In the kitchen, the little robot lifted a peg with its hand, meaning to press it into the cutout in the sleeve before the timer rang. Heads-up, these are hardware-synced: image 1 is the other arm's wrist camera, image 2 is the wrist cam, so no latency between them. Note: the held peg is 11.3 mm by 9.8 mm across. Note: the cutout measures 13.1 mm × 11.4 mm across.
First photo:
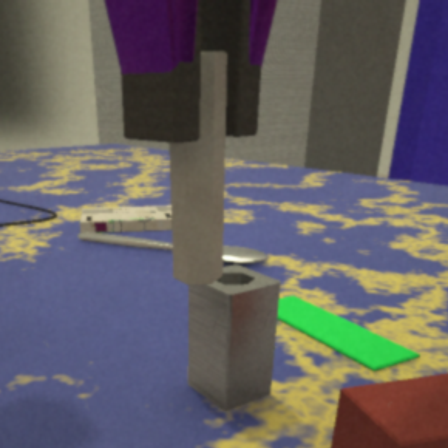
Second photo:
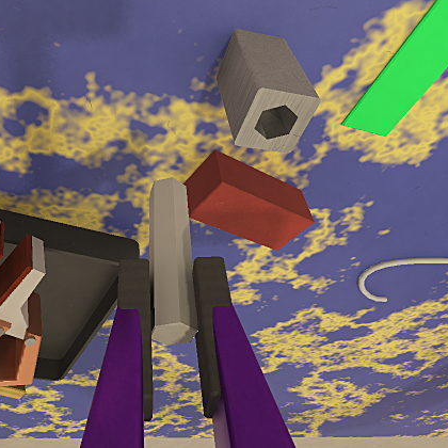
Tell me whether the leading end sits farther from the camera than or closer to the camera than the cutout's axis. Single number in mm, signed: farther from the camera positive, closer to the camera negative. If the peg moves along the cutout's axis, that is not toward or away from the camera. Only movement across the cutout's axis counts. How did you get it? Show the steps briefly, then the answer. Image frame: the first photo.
The first photo: leading end at [198, 277], cutout at [233, 278]
The second photo: leading end at [167, 189], cutout at [276, 122]
Let g be the gap along the axis, d the offset away from the first photo's camera, and s the offset to the right in the first photo
s ≈ -9.2 mm
In the first photo it looks 0.0 mm out along the axis: 0.95 g + 0.31 d + 0.01 s = 0.0
In the second photo it looks -36.0 mm across the axis (right is positive): 0.98 d + 0.2 s = -36.0
Solving: g = 11.5 mm, d = -34.9 mm
Answer: -34.9
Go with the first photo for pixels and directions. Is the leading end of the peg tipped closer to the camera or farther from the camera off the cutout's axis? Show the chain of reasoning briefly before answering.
Leading end at [198, 277]
20 mm back along its center line: [197, 186]
If it were straight, that would be at [199, 185]
The difference has a component of 0.4 px closer to the camera
At about 0.78 px/mm, that's 0.4 / 0.78 = 0.5 mm
Its tail end leans asin(0.5 / 20) = 1° that way, so its leading end points farther from the camera
Answer: farther
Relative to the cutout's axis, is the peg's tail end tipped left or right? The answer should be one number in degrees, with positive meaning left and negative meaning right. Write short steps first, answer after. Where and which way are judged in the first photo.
Leading end at [198, 277]
20 mm back along its center line: [197, 186]
If it were straight, that would be at [199, 185]
The difference has a component of 1.5 px left
At about 4.76 px/mm, that's 1.5 / 4.76 = 0.3 mm
Its tail end leans asin(0.3 / 20) = 1° that way, so its leading end points right
Answer: 1
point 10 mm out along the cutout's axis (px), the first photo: [235, 245]
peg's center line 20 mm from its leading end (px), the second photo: [169, 245]
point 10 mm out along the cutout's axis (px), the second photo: [285, 144]
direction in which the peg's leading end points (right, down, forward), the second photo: [-0.01, -0.68, 0.74]
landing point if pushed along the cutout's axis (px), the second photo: [165, 163]
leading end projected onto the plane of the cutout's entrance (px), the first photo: [197, 323]
